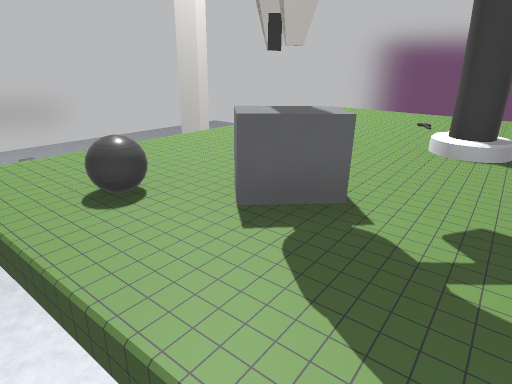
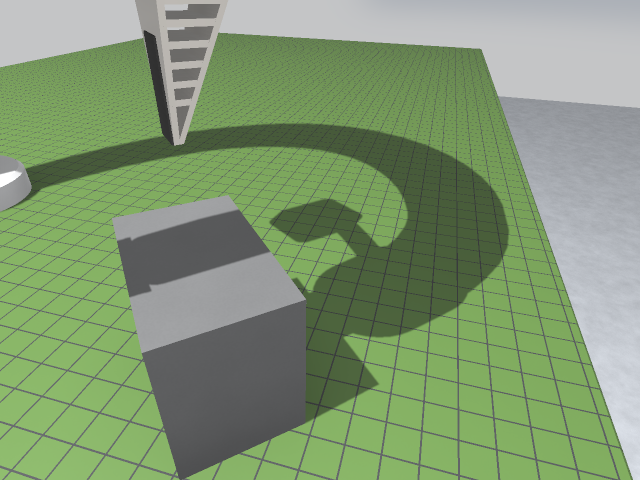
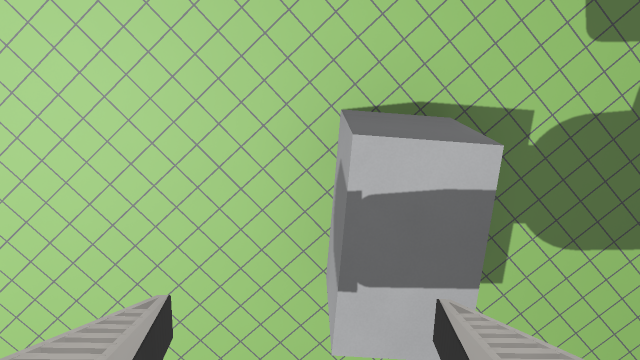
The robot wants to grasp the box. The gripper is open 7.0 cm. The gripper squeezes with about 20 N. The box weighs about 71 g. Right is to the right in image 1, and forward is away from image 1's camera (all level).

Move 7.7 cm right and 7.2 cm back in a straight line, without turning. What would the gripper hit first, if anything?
Nothing
